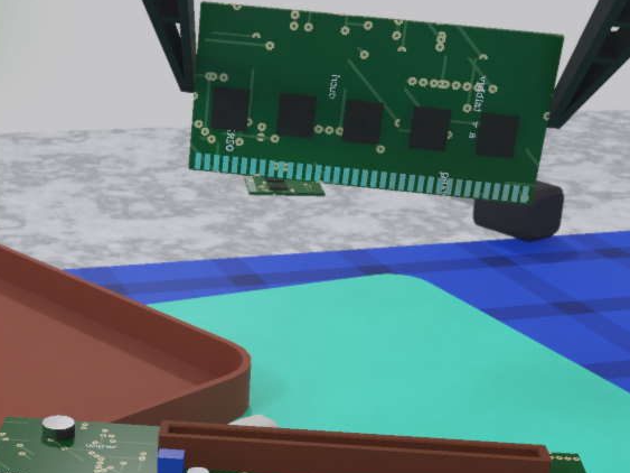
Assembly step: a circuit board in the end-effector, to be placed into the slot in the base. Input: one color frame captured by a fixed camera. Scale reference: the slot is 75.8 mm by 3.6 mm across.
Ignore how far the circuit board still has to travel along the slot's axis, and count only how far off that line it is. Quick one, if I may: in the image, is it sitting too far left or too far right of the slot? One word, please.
left
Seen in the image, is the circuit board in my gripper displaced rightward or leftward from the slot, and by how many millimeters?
Leftward, 3.3 mm
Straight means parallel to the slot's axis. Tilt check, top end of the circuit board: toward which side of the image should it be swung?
Left
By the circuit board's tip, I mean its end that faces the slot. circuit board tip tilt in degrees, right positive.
-3
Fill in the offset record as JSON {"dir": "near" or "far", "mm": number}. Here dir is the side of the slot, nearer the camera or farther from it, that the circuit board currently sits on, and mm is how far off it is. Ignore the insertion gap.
{"dir": "far", "mm": 31.6}
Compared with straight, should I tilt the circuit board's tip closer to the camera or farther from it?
Closer to the camera.
